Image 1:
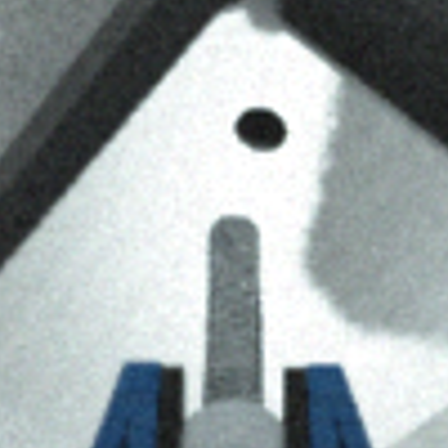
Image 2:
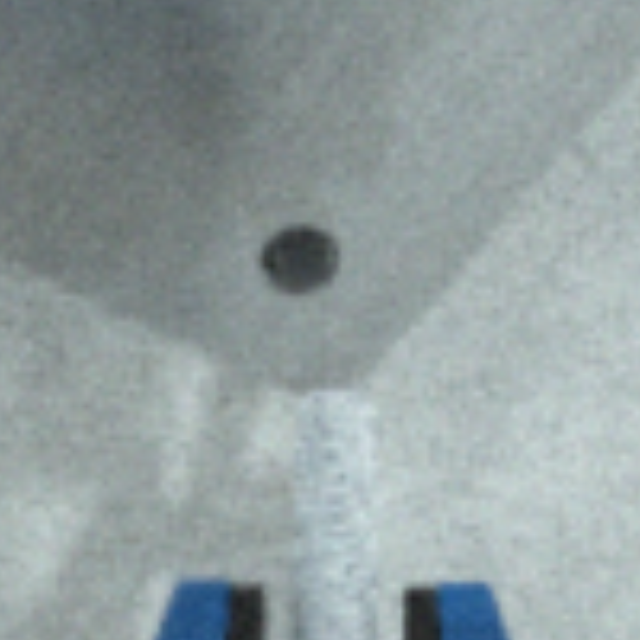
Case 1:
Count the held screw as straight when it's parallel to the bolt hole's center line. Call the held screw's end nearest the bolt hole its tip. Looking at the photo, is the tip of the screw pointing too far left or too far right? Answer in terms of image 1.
It's pointing too far left.
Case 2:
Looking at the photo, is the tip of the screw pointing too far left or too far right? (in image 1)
It's pointing too far left.
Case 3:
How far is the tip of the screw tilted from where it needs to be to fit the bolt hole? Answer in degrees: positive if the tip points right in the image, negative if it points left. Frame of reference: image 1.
-8°
